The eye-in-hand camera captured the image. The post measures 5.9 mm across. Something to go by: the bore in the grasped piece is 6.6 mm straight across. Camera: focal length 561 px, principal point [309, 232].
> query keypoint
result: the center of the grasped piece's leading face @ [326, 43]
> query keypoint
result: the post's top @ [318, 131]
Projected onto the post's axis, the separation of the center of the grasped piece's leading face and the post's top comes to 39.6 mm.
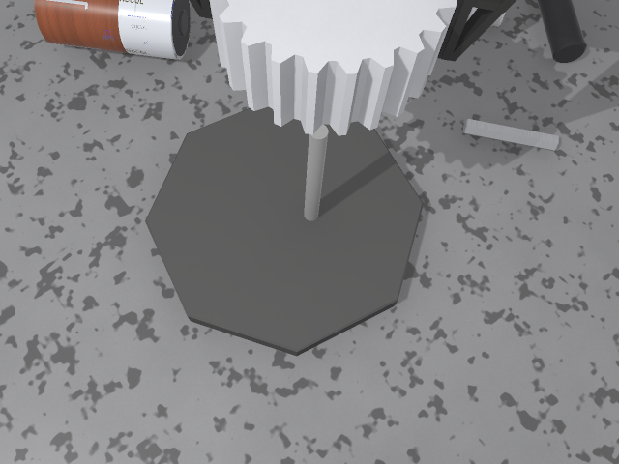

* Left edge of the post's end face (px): [309, 130]
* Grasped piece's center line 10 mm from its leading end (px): [329, 13]
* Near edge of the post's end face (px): [318, 139]
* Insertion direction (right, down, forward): [-0.04, 0.38, 0.92]
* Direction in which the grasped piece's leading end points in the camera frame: [-0.03, 0.38, 0.92]
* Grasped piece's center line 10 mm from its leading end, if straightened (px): [329, 12]
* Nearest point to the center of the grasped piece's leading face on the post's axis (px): [327, 42]
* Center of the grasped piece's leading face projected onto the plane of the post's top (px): [318, 131]

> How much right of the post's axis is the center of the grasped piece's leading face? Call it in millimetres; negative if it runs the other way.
0.0
